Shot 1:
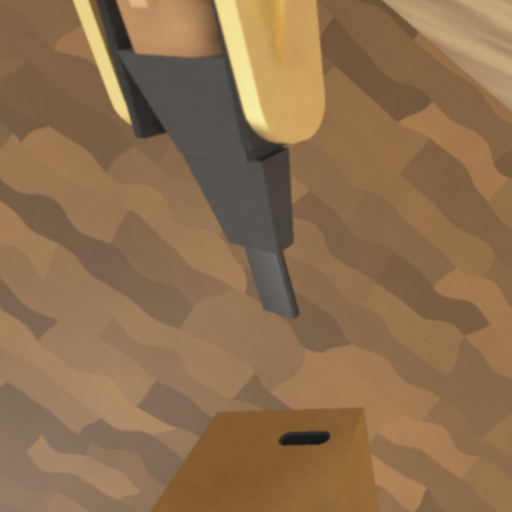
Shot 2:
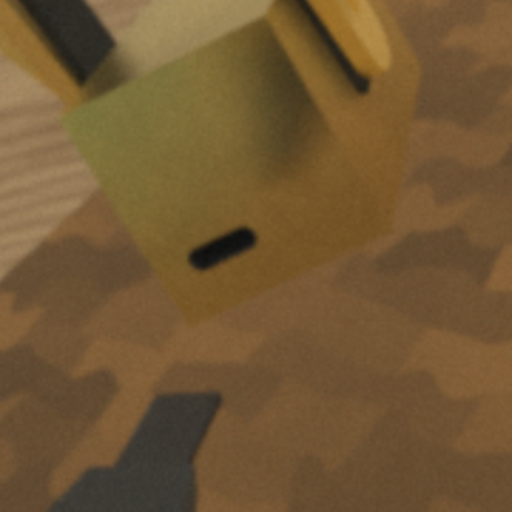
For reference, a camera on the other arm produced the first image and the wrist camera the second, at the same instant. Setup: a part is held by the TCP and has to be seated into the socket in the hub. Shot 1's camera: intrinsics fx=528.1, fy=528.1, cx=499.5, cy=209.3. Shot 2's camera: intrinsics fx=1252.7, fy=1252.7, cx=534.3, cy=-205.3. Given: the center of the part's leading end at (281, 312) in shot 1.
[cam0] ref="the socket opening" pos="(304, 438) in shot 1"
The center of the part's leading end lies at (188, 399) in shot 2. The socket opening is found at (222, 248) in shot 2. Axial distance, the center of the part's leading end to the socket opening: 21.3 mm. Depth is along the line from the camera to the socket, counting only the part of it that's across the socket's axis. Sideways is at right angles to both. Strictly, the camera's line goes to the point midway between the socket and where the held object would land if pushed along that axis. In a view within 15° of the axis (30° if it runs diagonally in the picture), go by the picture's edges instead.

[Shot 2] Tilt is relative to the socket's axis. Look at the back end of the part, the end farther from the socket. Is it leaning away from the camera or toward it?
Toward it
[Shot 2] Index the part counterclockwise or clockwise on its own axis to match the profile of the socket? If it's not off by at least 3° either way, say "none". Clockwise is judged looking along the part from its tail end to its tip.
Counterclockwise
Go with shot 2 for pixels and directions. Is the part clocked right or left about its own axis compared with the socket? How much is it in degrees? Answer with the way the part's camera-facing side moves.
Right, 23°
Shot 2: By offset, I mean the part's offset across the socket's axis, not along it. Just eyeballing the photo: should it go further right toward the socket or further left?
It should go further left.
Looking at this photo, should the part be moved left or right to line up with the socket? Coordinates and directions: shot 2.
It should be moved left.
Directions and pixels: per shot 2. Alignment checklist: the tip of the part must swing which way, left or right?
left
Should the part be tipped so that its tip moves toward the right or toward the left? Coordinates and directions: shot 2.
Its tip should move toward the left.
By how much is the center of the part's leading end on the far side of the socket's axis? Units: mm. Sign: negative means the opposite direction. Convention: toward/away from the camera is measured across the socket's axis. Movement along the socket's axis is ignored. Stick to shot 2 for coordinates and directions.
1
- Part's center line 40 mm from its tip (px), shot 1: (197, 25)
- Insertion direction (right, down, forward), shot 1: [0.03, 0.93, 0.36]
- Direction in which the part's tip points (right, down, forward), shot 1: [0.04, 0.88, 0.47]
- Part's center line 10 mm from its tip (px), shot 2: (150, 468)
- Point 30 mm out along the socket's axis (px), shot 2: (138, 449)
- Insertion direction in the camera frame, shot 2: [-0.01, -0.20, 0.98]
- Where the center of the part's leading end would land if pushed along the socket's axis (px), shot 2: (240, 264)
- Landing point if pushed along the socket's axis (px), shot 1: (305, 426)
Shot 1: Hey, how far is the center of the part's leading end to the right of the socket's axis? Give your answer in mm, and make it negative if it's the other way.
0
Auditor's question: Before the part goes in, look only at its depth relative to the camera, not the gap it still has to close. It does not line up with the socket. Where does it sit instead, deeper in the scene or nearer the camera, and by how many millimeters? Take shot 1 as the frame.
Deeper in the scene, 3 mm
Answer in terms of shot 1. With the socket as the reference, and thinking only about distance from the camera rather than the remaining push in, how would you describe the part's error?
Further from the camera than the target
